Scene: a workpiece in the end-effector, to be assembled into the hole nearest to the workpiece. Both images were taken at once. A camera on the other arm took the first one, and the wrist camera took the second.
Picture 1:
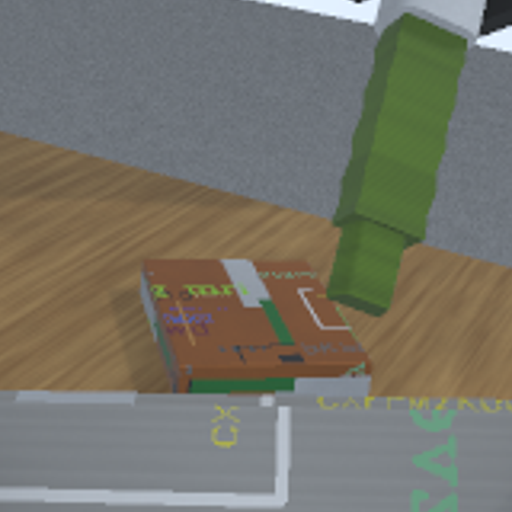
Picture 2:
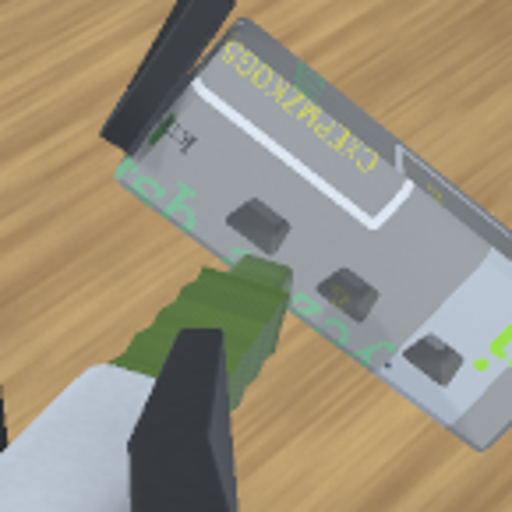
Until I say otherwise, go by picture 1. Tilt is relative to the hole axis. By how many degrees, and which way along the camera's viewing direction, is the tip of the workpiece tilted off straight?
1.7° toward the camera

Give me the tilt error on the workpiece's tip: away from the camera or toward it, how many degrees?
Toward the camera, 1.7°

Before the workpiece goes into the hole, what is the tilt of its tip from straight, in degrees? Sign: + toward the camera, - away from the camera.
+1.7°

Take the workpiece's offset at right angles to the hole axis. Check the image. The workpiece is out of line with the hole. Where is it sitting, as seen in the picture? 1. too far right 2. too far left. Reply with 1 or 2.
2

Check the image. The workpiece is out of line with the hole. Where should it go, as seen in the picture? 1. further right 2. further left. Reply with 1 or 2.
1

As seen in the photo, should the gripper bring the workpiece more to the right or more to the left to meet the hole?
It should bring it more to the right.

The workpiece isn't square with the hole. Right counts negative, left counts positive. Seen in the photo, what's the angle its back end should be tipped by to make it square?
12.7°

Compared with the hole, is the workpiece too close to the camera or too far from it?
Too close
